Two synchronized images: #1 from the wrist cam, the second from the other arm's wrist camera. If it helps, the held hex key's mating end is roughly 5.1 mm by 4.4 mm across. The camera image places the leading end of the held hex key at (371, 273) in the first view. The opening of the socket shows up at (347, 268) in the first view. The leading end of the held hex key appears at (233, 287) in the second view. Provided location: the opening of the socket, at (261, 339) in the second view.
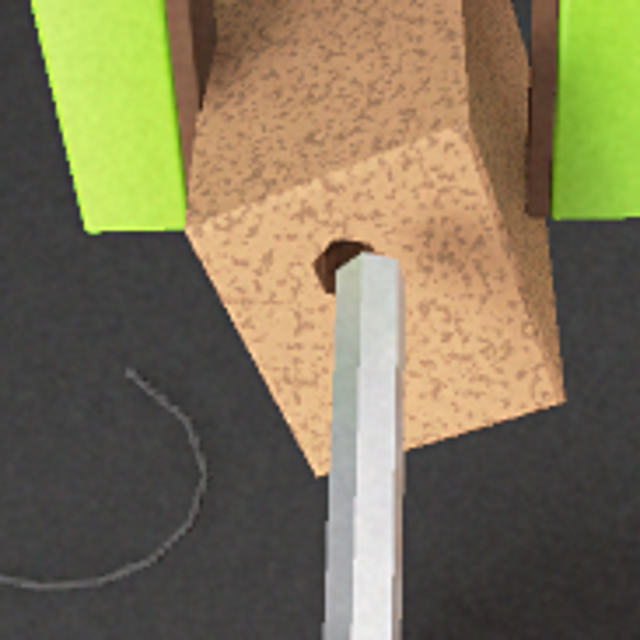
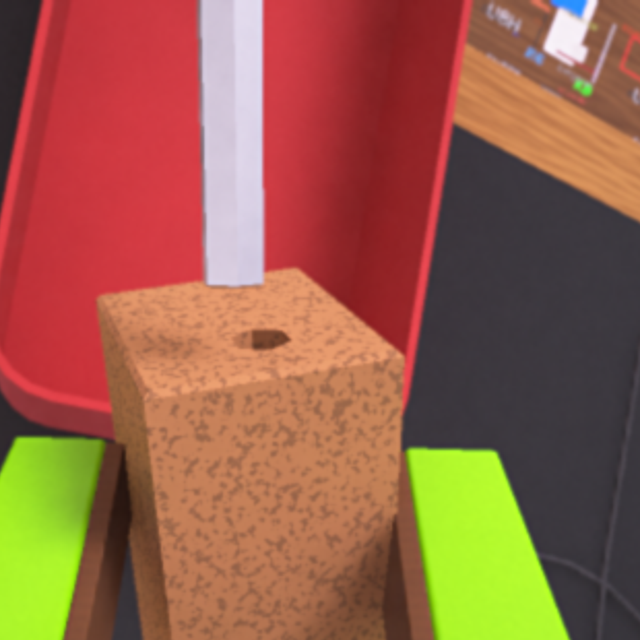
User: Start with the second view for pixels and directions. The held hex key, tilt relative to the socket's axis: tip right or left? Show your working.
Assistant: Tip at (233, 287)
10 mm back along its center line: (231, 154)
If it were straight, that would be at (225, 156)
The difference has a component of 5.1 px right
At about 13.17 px/mm, that's 5.1 / 13.17 = 0.4 mm
Its back end leans asin(0.4 / 10) = 2° that way, so its tip points left
So: Left
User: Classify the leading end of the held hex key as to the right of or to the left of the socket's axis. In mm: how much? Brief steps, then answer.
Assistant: Tip at (233, 287), socket at (261, 339)
Gap along the axis ≈ 5.9 mm
Pushed straight in, it lands at (237, 355)
Its miss has a component of 24.8 px left
Scale that way ≈ 11.67 px/mm
Offset = 24.8 / 11.67 = 2.1 mm
So: Left, 2.1 mm
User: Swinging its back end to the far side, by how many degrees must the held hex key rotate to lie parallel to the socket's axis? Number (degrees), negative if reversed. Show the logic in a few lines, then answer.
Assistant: If it were straight, the held hex key would be seen about 72° from end-on
It's seen about 85° from end-on
Its back end leans 85 - 72 = 13° to the far side, so its tip points to the near side
So: -13
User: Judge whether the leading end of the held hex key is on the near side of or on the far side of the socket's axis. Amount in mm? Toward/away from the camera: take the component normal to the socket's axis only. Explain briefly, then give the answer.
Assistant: The second view: tip at (233, 287), socket at (261, 339)
The first view: tip at (371, 273), socket at (347, 268)
Let g be the gap along the axis, d the offset away from the second view's camera, and s the offset to the right in the second view
s ≈ -2.1 mm
In the second view it looks 4.2 mm out along the axis: 0.93 g + 0.36 d + 0.01 s = 4.2
In the first view it looks 0.3 mm out along the axis: 0.57 g + 0.81 d + 0.09 s = 0.3
Solving: g = 5.9 mm, d = -3.6 mm
So: Near side, 3.6 mm
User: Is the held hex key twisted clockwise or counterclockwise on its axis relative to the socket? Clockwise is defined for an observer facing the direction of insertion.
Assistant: Clockwise
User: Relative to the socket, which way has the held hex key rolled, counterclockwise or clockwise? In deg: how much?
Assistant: Clockwise, 7°
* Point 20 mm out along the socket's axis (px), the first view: (344, 449)
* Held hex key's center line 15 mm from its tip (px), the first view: (367, 451)
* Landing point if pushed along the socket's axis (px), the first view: (371, 224)
